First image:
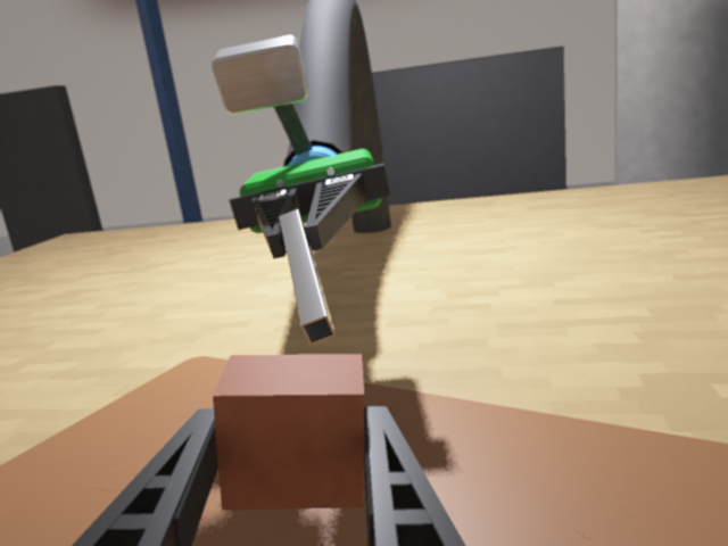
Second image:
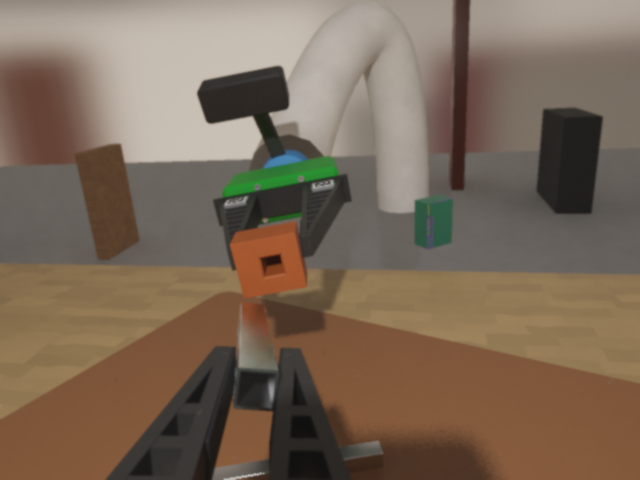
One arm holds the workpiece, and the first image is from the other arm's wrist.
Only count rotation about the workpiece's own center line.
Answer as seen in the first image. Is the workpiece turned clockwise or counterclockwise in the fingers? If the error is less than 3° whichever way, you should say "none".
counterclockwise

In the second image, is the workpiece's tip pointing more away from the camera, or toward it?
away

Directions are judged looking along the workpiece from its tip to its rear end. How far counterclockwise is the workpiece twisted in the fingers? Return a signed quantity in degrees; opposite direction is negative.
5

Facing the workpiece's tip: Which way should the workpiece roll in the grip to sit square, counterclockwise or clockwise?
clockwise

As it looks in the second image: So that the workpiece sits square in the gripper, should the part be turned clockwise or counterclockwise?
counterclockwise
